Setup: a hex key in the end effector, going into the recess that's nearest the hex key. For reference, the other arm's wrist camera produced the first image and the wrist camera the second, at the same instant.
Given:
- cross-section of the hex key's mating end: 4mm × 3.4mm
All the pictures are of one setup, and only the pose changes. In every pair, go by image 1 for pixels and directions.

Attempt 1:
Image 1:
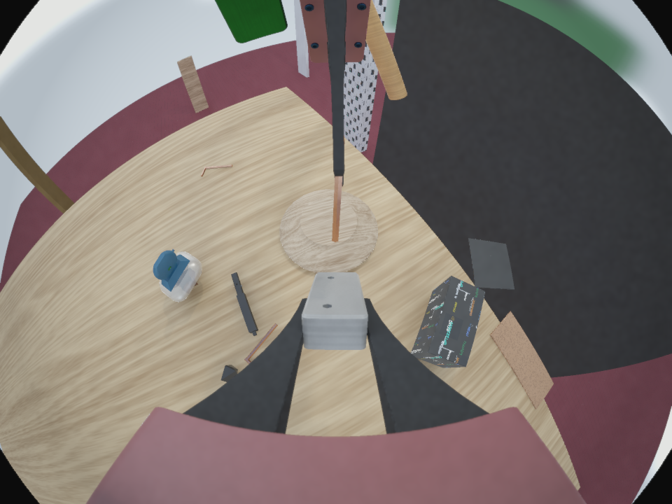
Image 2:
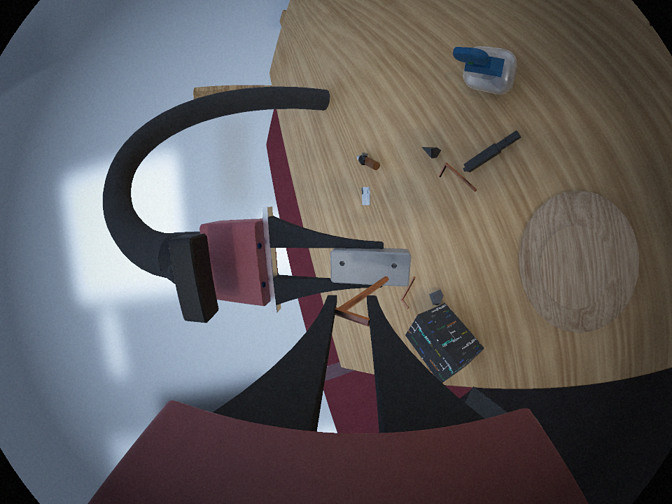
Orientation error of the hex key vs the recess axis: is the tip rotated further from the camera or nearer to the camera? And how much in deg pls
27° further

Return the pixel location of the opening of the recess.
(331, 277)

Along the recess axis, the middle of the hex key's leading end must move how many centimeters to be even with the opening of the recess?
2.26 cm

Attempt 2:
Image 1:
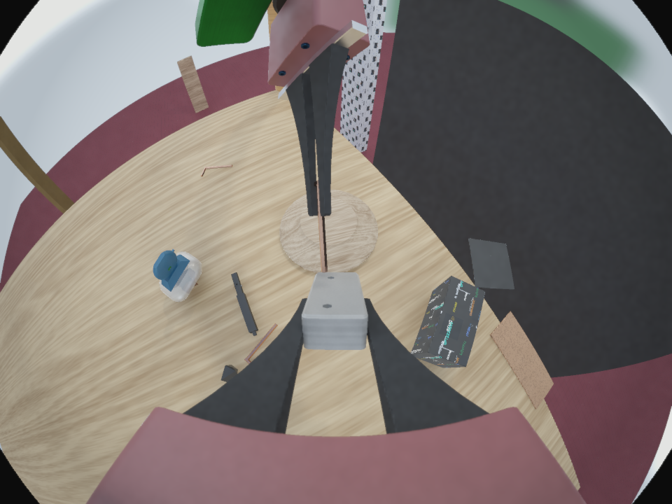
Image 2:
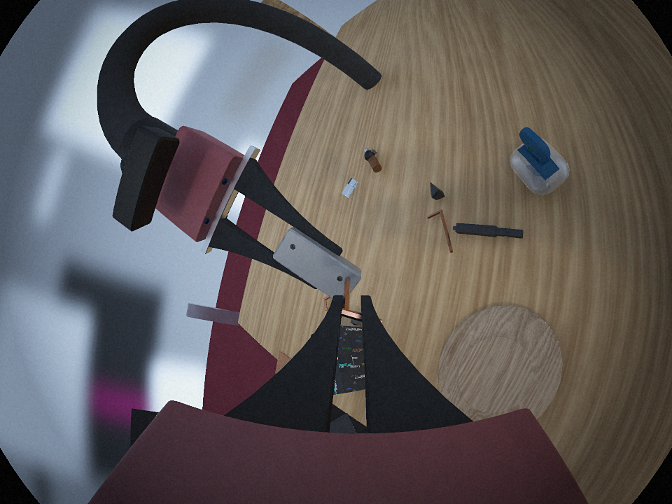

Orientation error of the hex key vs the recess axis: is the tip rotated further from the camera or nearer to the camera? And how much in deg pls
1° nearer

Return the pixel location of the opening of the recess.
(331, 277)

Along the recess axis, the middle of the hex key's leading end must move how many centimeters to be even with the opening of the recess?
0.23 cm

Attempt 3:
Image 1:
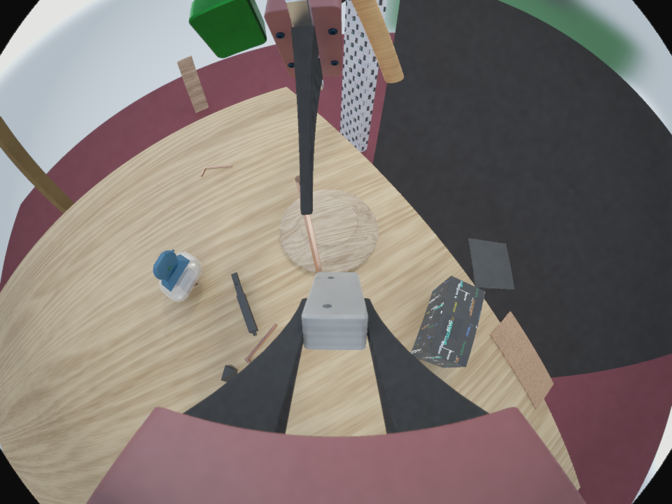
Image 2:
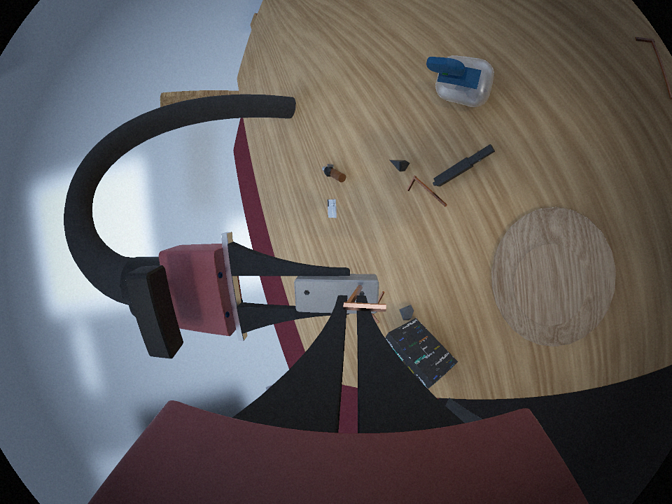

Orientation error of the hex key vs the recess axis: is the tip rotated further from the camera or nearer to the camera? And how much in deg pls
7° further

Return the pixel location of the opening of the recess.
(331, 277)

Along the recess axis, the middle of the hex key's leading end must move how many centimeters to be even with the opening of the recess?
0.45 cm
